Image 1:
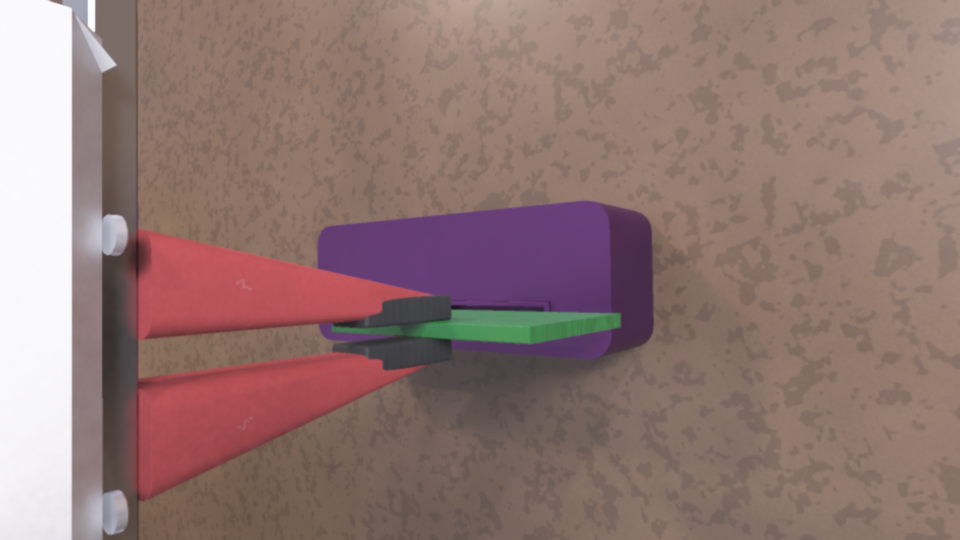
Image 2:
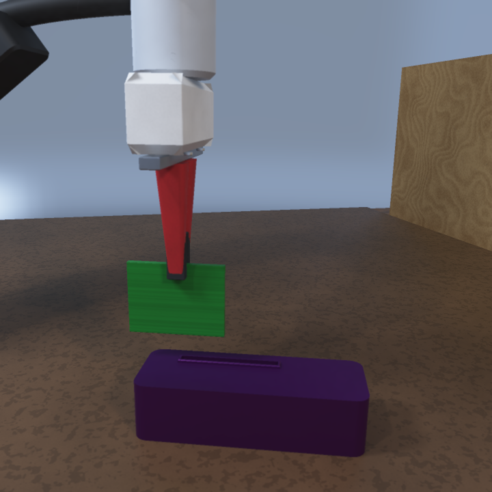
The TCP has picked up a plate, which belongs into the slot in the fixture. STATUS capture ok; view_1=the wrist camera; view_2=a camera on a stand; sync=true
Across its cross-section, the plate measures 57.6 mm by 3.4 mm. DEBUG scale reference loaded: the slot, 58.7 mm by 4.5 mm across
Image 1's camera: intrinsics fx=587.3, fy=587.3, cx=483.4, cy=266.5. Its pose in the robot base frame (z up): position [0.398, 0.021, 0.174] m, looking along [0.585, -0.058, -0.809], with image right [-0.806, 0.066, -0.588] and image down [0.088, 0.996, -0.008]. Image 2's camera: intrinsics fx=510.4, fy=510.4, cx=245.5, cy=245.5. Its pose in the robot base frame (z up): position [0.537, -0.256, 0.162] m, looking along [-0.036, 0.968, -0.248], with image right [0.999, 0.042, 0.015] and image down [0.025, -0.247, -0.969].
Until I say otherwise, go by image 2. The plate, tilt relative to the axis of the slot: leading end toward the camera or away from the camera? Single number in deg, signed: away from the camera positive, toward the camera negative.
0

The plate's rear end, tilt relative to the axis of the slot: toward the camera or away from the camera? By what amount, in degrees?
0°

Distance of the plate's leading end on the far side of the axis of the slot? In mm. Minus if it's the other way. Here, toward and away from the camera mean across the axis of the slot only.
+6

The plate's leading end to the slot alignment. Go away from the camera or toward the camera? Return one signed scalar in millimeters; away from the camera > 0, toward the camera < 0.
-6
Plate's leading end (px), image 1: [523, 317]
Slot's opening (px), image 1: [467, 312]
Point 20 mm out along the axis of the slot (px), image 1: [427, 315]
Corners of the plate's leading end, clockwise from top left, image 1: [444, 309], [620, 313], [620, 327], [444, 320]
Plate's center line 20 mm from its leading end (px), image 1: [481, 322]
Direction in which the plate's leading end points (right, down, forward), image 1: [0.59, 0.01, 0.81]
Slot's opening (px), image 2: [229, 360]
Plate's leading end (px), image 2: [177, 333]
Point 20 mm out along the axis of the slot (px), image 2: [229, 329]
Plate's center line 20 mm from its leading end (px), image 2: [176, 302]
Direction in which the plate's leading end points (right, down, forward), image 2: [-0.02, 0.97, 0.25]
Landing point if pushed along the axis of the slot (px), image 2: [177, 356]
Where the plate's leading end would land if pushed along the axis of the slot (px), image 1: [551, 314]

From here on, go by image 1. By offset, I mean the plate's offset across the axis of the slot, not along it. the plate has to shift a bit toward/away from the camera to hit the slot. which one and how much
away, 32 mm
